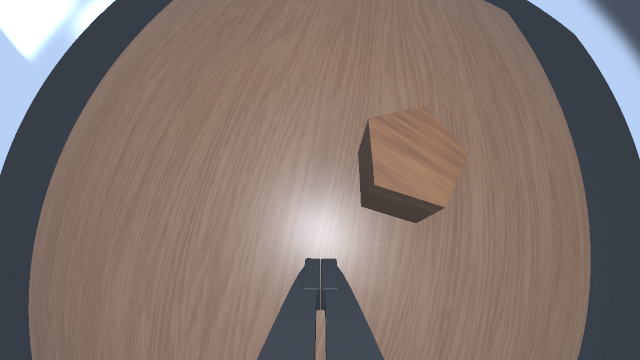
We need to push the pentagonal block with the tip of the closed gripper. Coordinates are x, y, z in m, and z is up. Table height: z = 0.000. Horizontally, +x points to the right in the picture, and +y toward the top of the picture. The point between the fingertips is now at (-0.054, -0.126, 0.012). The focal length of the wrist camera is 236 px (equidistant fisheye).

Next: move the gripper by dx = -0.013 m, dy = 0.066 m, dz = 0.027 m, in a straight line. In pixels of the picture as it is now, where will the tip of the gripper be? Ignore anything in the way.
(296, 142)

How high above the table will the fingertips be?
0.039 m

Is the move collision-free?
Yes

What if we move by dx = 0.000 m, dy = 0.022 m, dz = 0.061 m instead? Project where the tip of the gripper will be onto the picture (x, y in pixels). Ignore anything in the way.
(320, 205)

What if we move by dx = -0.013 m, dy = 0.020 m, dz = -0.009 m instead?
(300, 236)
